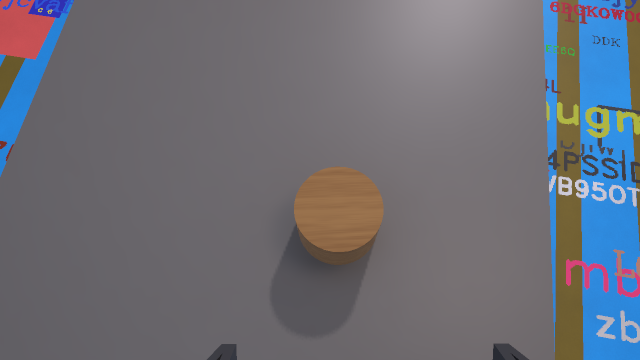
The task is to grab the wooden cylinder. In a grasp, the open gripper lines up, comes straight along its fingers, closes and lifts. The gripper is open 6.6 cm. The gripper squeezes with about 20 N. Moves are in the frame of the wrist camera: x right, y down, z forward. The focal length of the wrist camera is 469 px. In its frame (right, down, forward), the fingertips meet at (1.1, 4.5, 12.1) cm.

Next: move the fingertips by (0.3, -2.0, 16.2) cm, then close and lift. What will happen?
It's held firmly, and lifts cleanly.

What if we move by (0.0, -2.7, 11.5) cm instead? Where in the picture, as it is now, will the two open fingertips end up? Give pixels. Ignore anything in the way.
(277, 216) and (408, 215)
